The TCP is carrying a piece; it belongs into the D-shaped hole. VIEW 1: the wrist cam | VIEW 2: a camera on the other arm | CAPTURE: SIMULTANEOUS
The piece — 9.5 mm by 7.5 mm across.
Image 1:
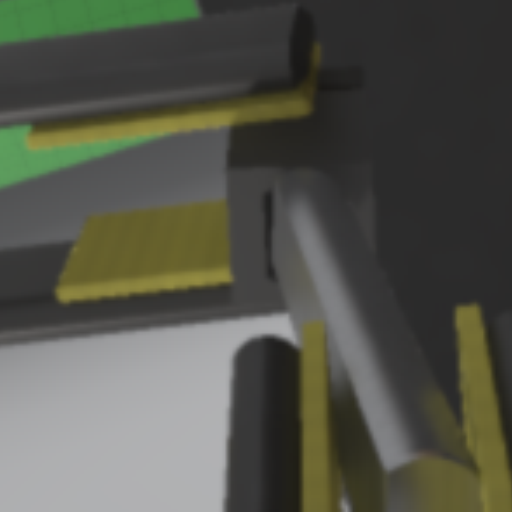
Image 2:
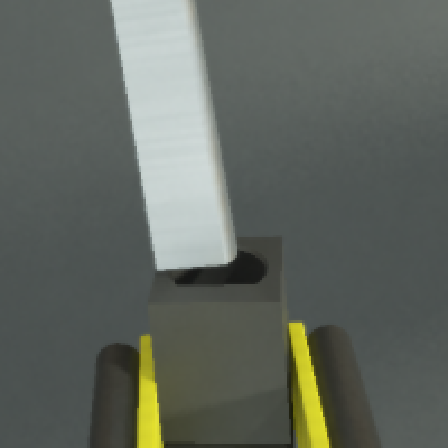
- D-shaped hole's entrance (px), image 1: (301,234)
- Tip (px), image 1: (300,216)
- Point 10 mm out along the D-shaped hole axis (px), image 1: (302,291)
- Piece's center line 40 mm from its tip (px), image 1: (388,437)
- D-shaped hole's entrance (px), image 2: (218,268)
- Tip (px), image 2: (196,260)
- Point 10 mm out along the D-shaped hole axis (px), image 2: (211,185)
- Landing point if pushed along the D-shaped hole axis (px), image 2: (197,268)
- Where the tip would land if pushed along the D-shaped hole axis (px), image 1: (300,211)
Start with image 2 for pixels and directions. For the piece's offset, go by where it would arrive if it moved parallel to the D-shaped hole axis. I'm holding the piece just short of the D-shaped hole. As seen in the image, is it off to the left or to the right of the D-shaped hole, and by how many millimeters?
To the left, 2 mm
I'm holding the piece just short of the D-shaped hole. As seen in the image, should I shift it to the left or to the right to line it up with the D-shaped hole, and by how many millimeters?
To the right, 2 mm
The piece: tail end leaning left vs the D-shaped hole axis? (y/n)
Yes
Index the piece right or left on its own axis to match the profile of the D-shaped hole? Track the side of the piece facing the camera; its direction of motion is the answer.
Right
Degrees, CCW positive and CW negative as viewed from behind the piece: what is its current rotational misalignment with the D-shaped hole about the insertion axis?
-5°
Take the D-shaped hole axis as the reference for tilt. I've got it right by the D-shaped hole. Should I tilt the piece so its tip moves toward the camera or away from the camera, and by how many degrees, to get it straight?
Tip away from the camera, 10°
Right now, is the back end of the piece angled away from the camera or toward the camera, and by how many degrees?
Away from the camera, 10 degrees
